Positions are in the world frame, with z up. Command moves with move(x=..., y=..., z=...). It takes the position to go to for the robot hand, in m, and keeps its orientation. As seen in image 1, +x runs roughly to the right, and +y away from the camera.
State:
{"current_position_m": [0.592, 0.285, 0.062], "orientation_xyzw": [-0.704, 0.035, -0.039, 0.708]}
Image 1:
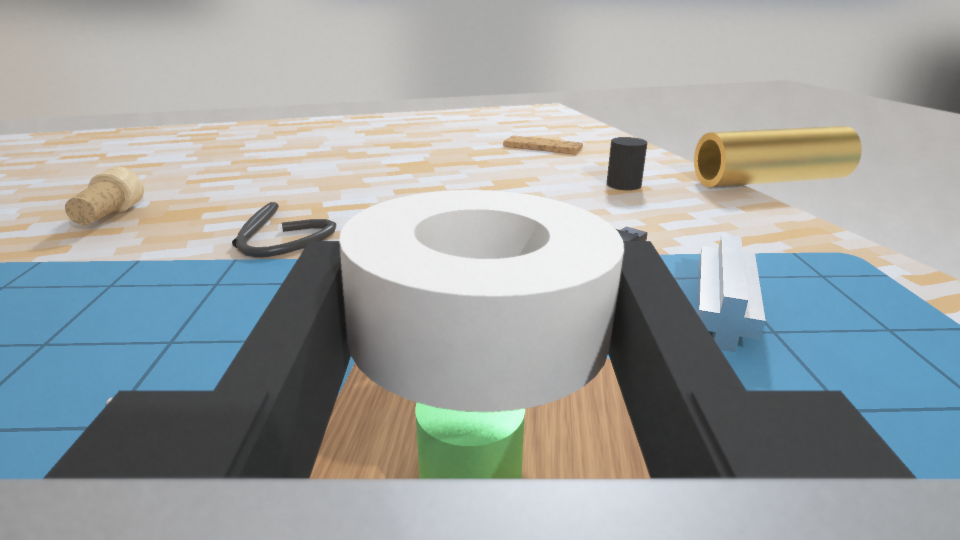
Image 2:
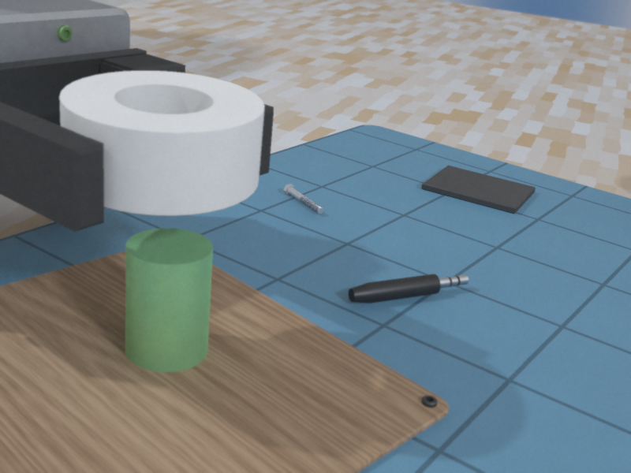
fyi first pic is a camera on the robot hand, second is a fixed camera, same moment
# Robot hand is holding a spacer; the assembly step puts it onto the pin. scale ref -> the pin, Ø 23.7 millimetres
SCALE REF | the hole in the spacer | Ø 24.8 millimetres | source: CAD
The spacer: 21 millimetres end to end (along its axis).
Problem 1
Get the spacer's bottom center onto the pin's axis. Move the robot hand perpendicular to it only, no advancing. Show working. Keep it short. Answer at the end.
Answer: Now at [0.592, 0.285, 0.062]
Move by [-0.002, 0.002, 0.000]
x: 0.592 - 0.002 = 0.590
y: 0.285 + 0.002 = 0.287
z: 0.062 + 0.000 = 0.062
=> move(x=0.590, y=0.287, z=0.062)

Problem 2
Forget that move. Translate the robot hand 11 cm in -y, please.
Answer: move(x=0.592, y=0.175, z=0.062)
